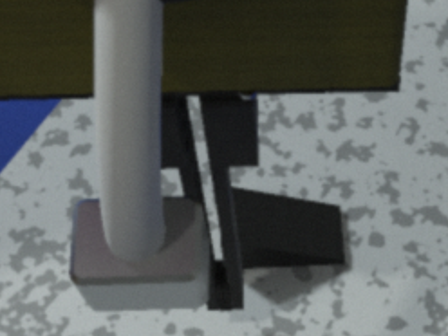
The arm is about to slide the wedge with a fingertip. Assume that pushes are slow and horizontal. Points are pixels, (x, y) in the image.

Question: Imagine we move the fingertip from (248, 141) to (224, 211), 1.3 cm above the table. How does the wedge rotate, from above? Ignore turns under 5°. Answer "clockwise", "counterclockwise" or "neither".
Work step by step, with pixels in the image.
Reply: In the image, it goes mostly down.
The center of mass is at (268, 229). Projected to the push's height, it's at (267, 222).
The push's line passes left of the center of mass.
Pushing down, left of the center of mass, turns it counterclockwise.
Answer: counterclockwise
